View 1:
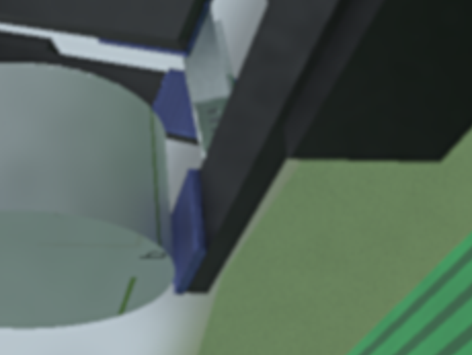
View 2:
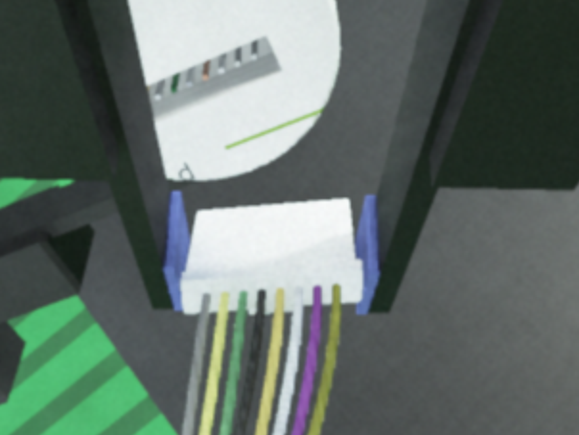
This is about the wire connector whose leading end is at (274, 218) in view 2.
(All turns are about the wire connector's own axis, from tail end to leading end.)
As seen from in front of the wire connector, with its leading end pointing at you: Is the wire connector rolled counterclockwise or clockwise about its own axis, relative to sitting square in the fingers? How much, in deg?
clockwise, 7°
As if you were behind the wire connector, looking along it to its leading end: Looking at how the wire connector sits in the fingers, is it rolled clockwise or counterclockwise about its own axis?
counterclockwise
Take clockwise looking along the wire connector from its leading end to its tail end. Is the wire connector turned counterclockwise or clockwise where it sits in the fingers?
clockwise
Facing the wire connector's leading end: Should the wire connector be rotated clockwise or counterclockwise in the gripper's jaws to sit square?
counterclockwise
